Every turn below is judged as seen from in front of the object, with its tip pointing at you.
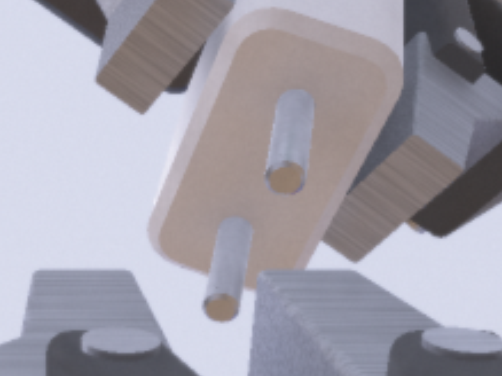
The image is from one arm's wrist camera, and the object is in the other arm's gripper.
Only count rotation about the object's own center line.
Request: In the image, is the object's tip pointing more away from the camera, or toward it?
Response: toward
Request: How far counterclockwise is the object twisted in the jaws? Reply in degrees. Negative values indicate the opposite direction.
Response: +17
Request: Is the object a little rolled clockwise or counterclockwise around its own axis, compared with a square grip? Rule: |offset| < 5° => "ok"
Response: counterclockwise
